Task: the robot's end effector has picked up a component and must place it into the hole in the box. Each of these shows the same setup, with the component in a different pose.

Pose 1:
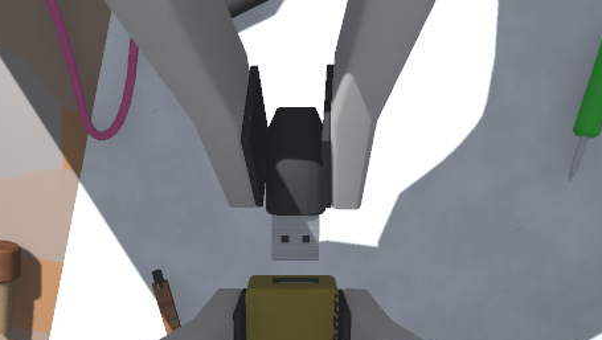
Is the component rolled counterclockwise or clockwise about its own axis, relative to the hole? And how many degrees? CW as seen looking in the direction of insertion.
0°

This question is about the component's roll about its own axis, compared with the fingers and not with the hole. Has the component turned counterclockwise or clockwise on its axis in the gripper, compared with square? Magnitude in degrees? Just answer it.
counterclockwise, 6°

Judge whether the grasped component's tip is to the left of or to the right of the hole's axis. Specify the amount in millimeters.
left, 0.1 mm

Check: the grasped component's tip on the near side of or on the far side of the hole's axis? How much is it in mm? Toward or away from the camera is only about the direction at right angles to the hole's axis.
far side, 0.1 mm
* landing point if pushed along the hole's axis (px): (295, 280)

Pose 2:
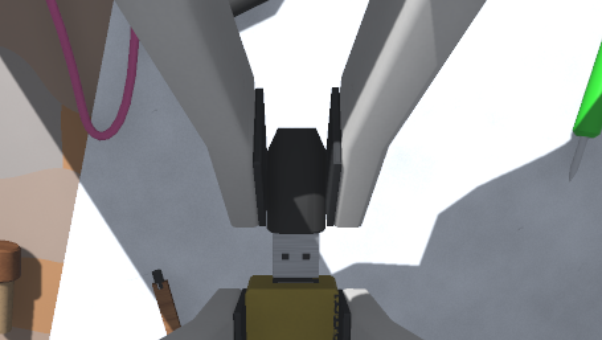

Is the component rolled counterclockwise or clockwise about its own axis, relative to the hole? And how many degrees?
0°

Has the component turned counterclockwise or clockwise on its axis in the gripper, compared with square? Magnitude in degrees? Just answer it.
0°

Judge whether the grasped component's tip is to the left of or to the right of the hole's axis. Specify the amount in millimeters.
0.0 mm

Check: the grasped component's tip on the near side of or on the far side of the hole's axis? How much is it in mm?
0.0 mm
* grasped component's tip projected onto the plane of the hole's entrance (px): (295, 280)

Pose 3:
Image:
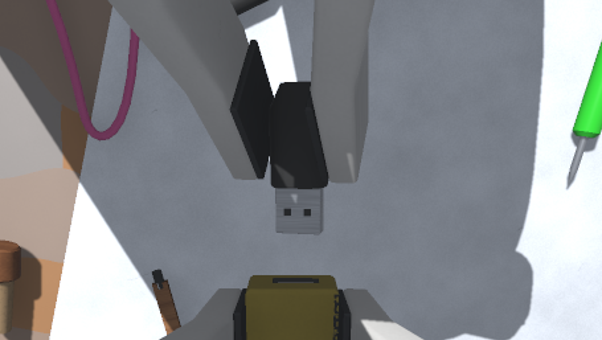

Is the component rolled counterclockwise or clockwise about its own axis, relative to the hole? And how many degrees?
clockwise, 16°

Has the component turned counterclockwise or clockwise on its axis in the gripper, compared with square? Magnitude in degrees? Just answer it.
0°

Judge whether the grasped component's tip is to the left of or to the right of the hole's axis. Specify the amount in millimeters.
right, 1.0 mm

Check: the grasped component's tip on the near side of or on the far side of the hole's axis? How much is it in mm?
far side, 5.8 mm
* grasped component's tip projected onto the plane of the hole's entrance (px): (299, 274)
